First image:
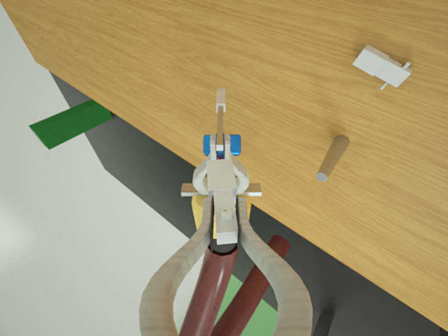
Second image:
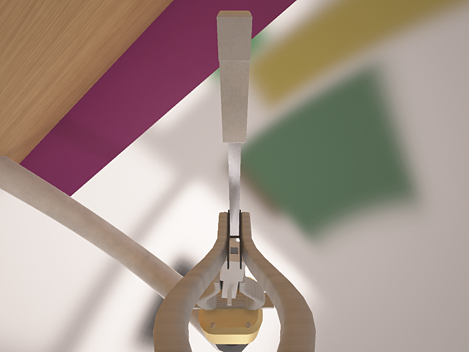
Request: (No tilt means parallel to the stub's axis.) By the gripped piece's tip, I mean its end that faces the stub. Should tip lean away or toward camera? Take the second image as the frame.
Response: toward
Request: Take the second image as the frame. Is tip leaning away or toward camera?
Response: away
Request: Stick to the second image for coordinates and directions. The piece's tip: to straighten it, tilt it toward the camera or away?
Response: Toward, by 8°.
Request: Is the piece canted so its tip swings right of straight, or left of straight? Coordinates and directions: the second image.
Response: Right
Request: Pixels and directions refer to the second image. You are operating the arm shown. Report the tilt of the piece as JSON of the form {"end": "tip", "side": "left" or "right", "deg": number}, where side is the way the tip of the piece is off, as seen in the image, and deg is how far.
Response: {"end": "tip", "side": "right", "deg": 5}
